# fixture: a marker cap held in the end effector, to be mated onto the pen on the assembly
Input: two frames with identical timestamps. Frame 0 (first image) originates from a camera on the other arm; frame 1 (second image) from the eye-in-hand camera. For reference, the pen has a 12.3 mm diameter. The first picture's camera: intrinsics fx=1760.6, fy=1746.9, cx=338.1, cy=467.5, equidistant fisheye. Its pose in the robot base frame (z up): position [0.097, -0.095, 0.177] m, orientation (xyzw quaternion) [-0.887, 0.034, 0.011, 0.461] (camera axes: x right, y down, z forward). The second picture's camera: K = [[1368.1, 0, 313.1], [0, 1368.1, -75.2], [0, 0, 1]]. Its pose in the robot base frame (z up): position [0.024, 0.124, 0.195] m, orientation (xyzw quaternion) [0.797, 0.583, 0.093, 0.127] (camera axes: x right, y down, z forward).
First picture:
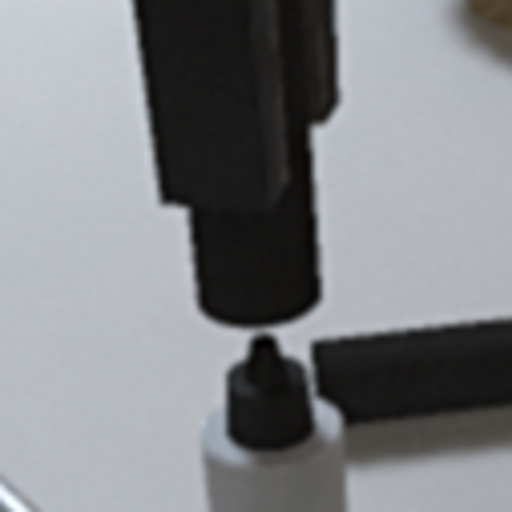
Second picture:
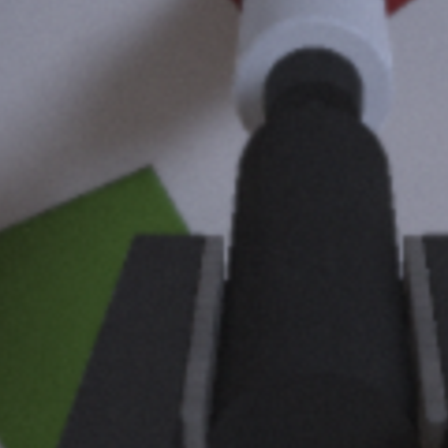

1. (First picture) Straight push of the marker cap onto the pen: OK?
Yes. It's lined up and straight, so guide it straight on.
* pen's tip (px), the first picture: [263, 339]
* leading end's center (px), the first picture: [259, 298]
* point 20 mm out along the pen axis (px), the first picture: [251, 204]
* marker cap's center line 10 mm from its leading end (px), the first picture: [253, 230]
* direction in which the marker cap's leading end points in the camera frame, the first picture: [0.05, 0.82, 0.57]
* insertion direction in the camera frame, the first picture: [0.05, 0.82, 0.57]
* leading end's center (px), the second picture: [313, 174]
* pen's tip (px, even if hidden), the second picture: [313, 147]
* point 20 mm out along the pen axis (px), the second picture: [313, 244]
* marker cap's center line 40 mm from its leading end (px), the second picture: [313, 423]
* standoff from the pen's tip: 6 mm
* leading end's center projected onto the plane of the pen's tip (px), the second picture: [313, 147]
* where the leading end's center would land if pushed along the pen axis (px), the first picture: [263, 339]
